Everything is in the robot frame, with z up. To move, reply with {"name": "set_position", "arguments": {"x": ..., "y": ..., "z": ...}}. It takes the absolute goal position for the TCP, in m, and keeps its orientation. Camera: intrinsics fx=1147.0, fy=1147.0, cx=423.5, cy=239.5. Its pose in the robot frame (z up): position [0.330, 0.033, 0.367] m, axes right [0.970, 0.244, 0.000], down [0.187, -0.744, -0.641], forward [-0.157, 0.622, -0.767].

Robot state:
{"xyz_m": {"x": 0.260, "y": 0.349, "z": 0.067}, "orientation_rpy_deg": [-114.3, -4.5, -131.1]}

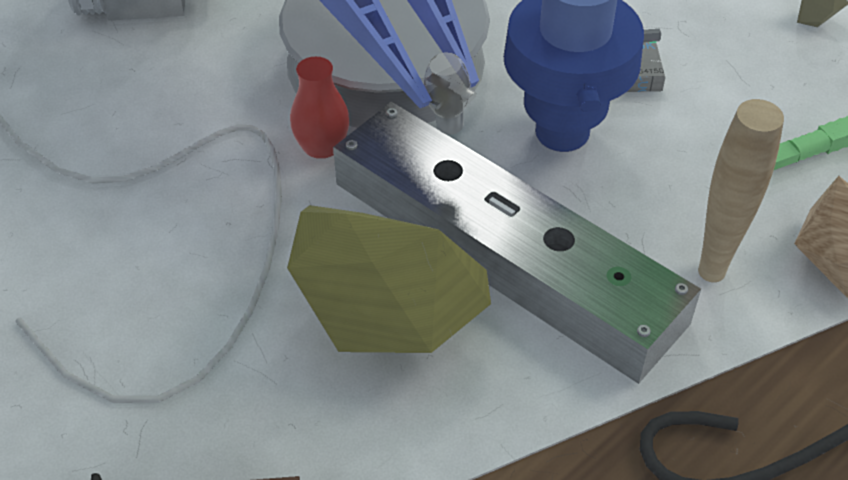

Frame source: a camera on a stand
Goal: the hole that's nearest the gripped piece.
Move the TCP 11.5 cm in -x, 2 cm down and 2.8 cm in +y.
{"name": "set_position", "arguments": {"x": 0.145, "y": 0.377, "z": 0.047}}

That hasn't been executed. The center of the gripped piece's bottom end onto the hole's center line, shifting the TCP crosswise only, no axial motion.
{"name": "set_position", "arguments": {"x": 0.260, "y": 0.347, "z": 0.067}}
